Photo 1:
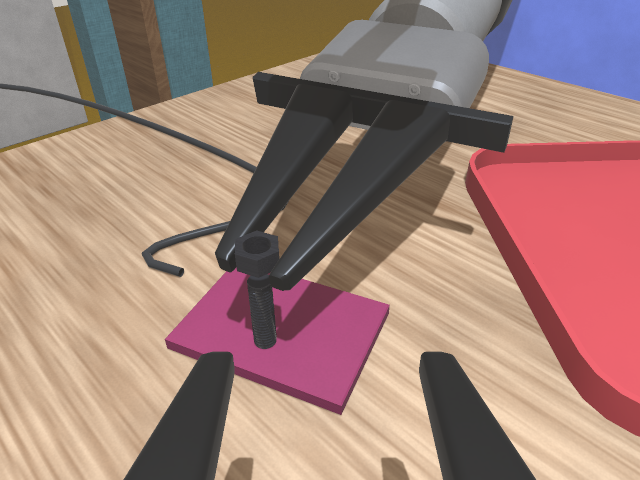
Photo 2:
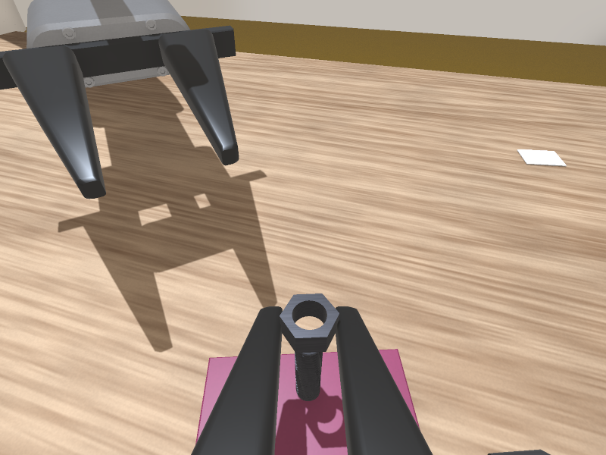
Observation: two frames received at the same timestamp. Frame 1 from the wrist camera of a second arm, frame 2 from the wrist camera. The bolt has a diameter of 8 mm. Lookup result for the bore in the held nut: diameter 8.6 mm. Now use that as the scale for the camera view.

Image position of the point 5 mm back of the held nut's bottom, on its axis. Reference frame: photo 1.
[257, 249]

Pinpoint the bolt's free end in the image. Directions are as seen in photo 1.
[259, 280]

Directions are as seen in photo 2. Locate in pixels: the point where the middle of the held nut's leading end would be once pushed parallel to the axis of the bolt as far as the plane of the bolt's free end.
[309, 344]

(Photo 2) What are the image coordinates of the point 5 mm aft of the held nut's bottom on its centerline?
[309, 318]

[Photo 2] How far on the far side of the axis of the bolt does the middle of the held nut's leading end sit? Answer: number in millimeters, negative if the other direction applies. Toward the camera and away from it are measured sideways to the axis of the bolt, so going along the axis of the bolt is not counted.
-0.6

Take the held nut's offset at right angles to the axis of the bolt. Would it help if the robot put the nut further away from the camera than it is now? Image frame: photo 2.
Yes

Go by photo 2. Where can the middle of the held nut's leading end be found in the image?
[309, 330]

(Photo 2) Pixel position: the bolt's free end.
[308, 342]

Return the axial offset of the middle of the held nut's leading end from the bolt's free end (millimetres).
6.6 mm

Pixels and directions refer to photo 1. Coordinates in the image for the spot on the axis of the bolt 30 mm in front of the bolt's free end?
[251, 198]

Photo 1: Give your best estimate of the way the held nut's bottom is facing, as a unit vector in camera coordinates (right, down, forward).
[0.00, 0.79, 0.61]

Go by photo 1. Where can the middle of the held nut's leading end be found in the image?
[258, 262]

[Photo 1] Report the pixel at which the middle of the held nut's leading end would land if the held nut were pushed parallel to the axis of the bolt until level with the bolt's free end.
[260, 278]
